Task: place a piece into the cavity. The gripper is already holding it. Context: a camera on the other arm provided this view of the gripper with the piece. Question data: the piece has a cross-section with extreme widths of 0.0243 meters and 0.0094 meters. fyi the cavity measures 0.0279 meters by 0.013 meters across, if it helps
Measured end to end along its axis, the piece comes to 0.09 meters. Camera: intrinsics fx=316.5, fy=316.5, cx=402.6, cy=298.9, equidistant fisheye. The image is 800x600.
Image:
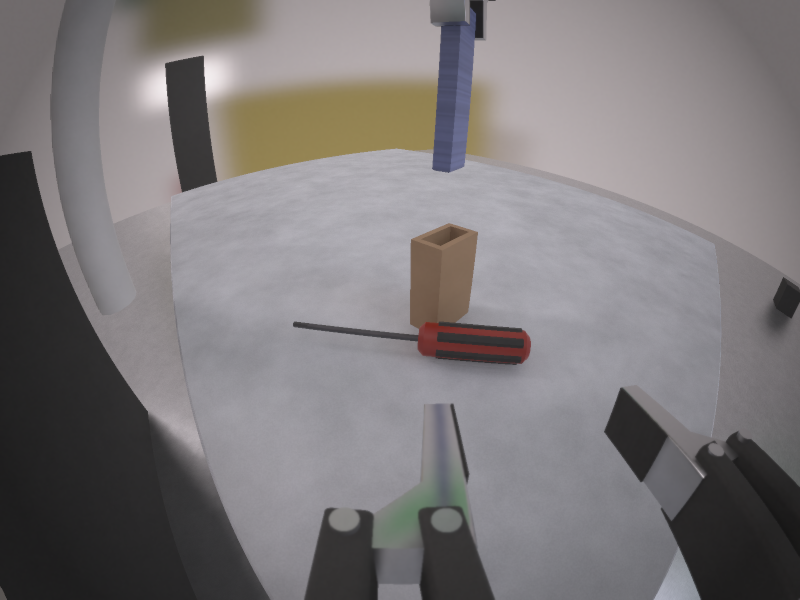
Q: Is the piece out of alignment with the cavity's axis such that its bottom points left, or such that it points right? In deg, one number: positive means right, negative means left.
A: -3
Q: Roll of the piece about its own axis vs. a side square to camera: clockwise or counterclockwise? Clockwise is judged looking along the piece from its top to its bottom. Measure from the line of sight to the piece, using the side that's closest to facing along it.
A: Clockwise
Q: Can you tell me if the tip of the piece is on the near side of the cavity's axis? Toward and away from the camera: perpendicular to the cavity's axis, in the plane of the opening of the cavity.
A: No
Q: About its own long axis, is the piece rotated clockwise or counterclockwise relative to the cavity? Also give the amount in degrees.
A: Counterclockwise, 15°
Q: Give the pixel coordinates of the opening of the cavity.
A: [445, 235]
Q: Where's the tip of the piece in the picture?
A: [449, 168]
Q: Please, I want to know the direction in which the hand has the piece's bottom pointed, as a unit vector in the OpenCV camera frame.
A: [-0.04, 0.83, 0.55]
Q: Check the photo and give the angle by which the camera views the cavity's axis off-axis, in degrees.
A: 68°
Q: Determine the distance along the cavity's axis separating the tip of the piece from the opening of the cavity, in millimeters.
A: 36.7 mm
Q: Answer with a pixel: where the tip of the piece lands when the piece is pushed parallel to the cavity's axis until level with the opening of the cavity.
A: [445, 232]
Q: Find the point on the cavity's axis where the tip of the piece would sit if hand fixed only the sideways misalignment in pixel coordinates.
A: [449, 170]
